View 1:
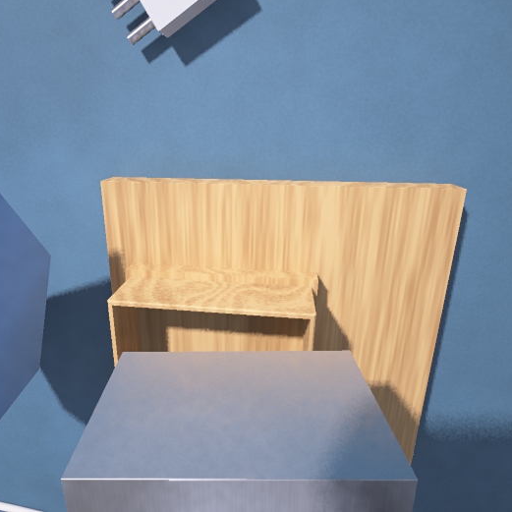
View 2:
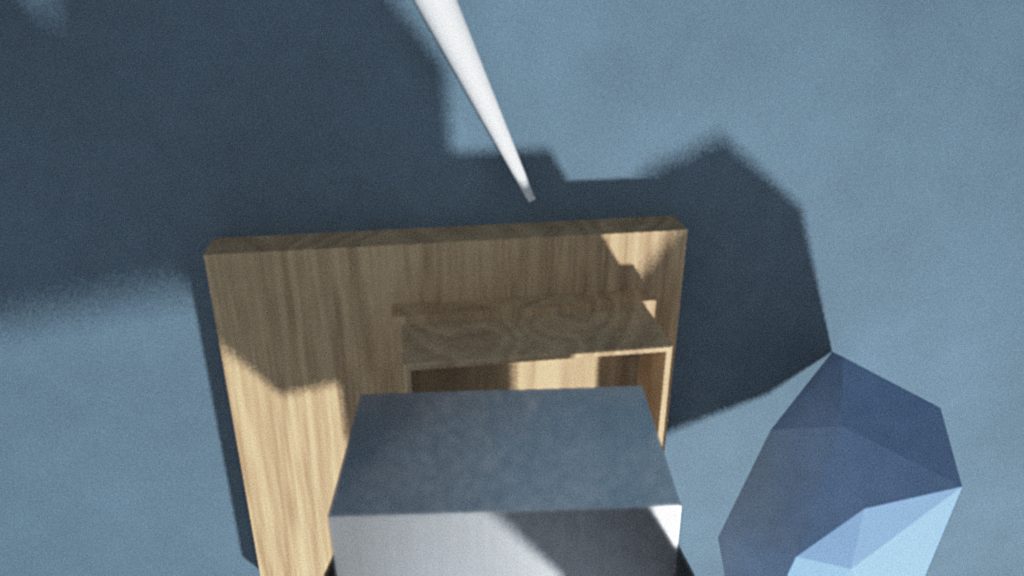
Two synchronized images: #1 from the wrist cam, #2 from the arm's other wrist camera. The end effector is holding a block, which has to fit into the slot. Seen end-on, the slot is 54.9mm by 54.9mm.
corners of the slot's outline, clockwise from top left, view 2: (410, 370), (666, 351), (647, 546), (422, 571)

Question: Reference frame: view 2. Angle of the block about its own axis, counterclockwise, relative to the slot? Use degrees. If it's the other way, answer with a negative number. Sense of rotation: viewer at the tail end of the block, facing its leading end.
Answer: 1.2
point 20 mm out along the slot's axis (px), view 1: (193, 450)

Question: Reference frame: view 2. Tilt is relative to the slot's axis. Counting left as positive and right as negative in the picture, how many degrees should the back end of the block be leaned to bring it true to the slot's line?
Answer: -7.1°
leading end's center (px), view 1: (236, 441)
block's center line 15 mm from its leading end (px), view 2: (506, 553)
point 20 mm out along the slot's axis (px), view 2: (557, 527)
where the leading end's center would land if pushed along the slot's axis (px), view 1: (241, 405)
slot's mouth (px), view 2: (539, 466)
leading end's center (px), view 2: (504, 500)
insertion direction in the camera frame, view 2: [-0.15, -0.42, 0.90]
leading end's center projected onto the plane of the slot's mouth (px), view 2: (496, 461)
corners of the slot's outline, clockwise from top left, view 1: (112, 305), (310, 319), (297, 477), (127, 455)

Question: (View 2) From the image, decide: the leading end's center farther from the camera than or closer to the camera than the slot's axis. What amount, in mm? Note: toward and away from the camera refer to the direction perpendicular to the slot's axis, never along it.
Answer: closer, 4 mm

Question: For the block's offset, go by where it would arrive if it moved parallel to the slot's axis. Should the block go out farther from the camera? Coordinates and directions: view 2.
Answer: Yes
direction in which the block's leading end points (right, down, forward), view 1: [0.02, -0.30, 0.95]
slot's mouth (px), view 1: (208, 395)

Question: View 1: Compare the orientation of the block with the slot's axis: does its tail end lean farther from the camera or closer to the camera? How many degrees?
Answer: closer, 1.7°
